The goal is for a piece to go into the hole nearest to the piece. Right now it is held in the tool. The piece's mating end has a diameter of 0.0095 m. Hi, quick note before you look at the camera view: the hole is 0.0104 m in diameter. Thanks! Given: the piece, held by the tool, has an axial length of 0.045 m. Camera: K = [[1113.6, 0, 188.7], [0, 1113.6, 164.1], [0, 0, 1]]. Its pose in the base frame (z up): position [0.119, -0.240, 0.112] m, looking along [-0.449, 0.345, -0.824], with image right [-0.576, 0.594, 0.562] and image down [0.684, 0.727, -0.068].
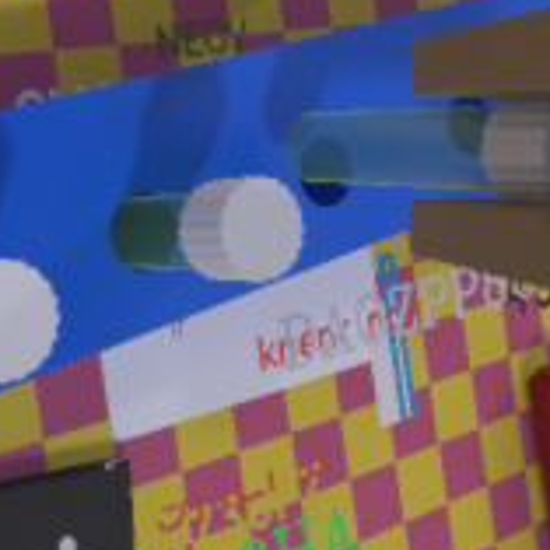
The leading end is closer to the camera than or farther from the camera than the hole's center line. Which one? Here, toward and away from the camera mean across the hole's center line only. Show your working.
Leading end at (308, 147), hole at (325, 172)
Gap along the axis ≈ 7.4 mm
Pushed straight in, it lands at (275, 151)
Its miss has a component of 47.5 px closer to the camera
Scale that way ≈ 5.24 px/mm
Offset = 47.5 / 5.24 = 9.1 mm
Answer: Closer
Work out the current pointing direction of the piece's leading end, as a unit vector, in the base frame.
[-0.08, -0.04, -1.00]
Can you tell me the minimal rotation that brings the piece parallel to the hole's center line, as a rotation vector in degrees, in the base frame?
[2, -5, 0]
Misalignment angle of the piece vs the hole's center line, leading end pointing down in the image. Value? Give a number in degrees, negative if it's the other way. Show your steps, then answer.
Leading end at (308, 147)
30 mm back along its center line: (471, 148)
If it were straight, that would be at (476, 126)
The difference has a component of 21.6 px down in the image
At about 8.61 px/mm, that's 21.6 / 8.61 = 2.5 mm
Its tail end leans asin(2.5 / 30) = 5° that way, so its leading end points up in the image
Answer: -5
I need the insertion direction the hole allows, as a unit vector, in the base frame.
[0.00, 0.00, -1.00]
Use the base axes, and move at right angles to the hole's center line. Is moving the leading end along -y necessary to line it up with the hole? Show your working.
Move down in the image ≈ 3.8 mm, along [0.62, 0.78, 0.00]
Move farther from the camera ≈ 9.1 mm, along [-0.78, 0.62, 0.00]
y: 3.8 × 0.78 + 9.1 × 0.62 = 8.6 mm
Answer: No
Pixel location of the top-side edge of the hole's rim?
(321, 137)
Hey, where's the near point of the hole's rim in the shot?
(298, 175)
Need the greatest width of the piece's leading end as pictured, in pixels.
62 px
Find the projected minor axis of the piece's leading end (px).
48 px
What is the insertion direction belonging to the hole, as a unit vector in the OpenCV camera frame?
[-0.56, 0.07, 0.82]
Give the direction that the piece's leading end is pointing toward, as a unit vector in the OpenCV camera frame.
[-0.54, -0.02, 0.84]
